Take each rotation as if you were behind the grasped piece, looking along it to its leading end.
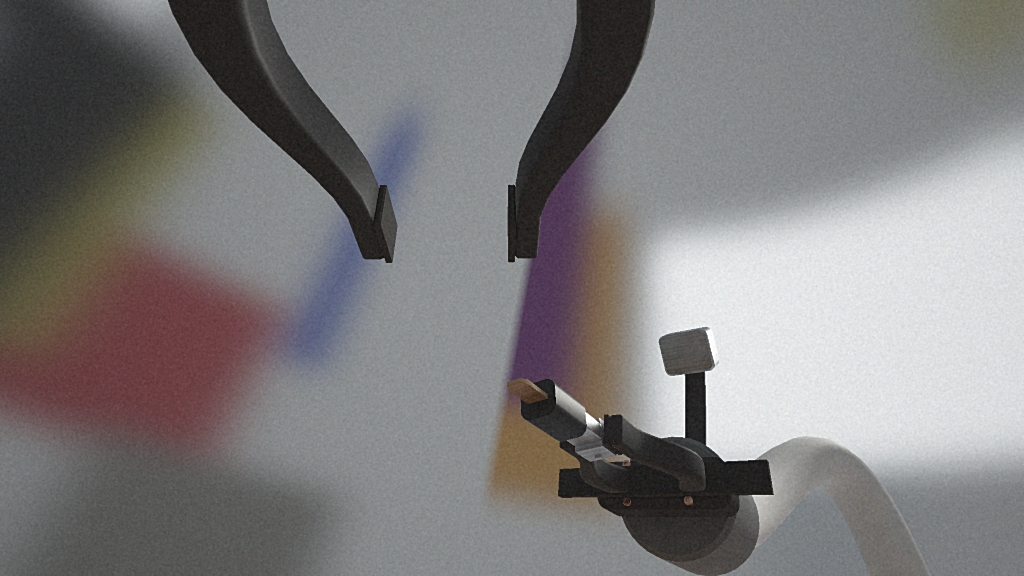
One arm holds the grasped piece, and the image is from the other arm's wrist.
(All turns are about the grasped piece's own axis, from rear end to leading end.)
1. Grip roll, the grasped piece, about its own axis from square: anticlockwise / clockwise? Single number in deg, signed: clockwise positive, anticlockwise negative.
8

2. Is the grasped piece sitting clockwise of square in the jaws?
Yes
